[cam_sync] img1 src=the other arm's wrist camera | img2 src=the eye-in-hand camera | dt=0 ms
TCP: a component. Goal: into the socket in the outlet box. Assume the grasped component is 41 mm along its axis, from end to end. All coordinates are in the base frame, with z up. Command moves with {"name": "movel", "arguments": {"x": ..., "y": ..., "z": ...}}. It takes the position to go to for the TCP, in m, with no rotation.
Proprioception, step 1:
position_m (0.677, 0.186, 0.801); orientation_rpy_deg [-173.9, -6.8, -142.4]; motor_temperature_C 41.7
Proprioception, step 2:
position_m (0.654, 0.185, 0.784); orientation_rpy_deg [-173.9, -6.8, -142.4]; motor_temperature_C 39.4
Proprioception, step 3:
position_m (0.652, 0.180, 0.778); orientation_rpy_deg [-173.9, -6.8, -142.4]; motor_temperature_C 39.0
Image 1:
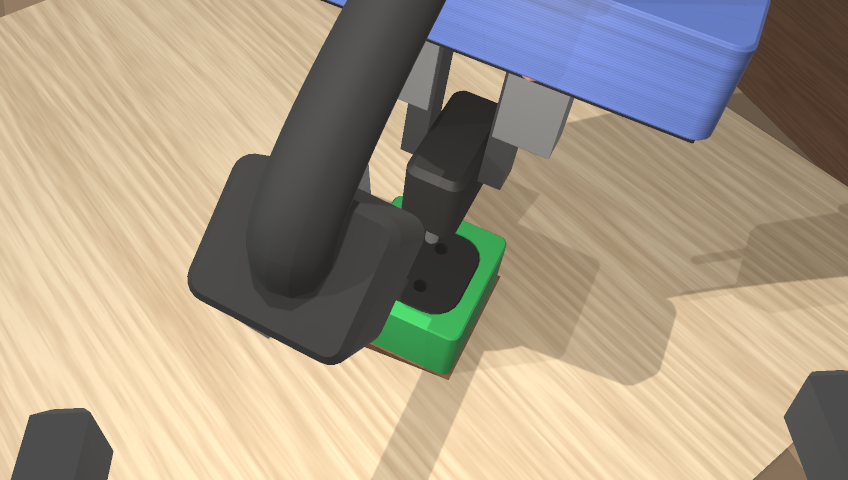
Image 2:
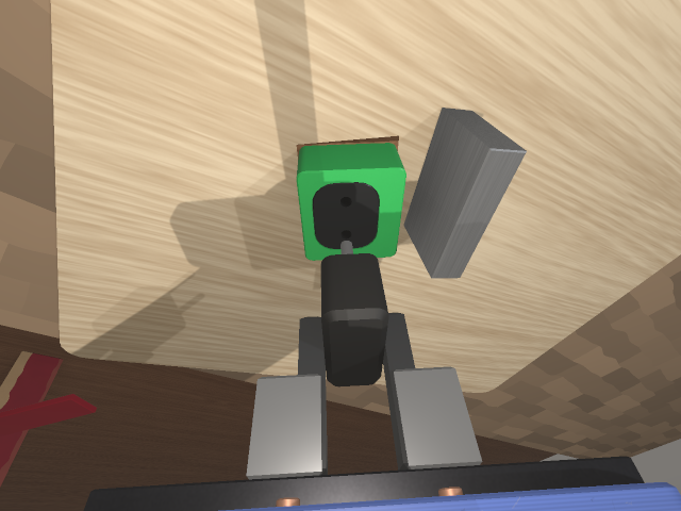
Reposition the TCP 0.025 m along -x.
{"name": "movel", "arguments": {"x": 0.627, "y": 0.180, "z": 0.778}}
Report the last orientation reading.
[-173.9, -6.8, -142.4]
